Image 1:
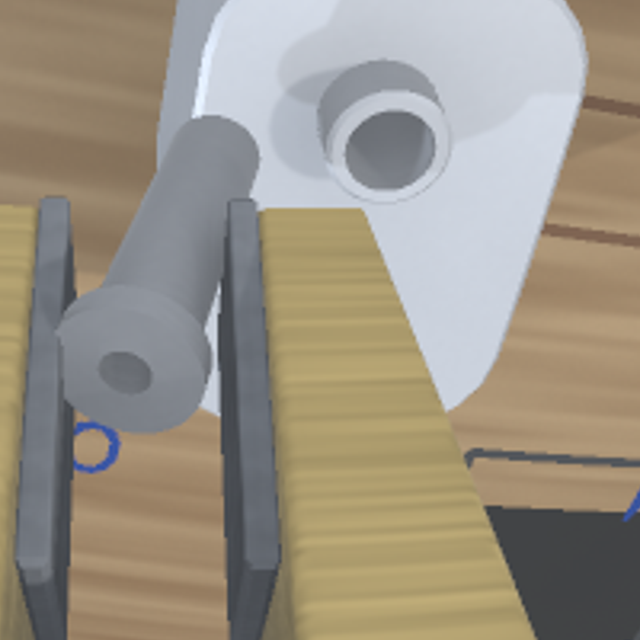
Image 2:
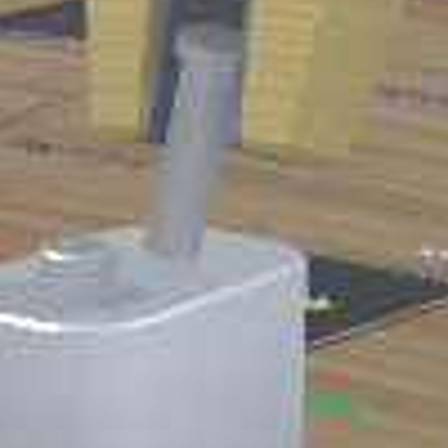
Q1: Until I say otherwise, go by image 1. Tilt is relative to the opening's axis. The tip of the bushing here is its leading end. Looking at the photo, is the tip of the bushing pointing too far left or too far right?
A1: It's pointing too far right.
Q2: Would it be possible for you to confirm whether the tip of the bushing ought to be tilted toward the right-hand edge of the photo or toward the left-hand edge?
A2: It ought to be tilted toward the left-hand edge.
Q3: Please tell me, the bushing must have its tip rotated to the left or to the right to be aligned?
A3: To the left.
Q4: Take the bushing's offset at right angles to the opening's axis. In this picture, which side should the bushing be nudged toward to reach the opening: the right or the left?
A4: It should be nudged toward the right.
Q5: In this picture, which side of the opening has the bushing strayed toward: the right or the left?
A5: It has strayed toward the left.
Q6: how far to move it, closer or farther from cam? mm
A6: farther, 3.3 mm
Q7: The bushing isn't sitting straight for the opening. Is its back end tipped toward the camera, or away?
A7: Toward
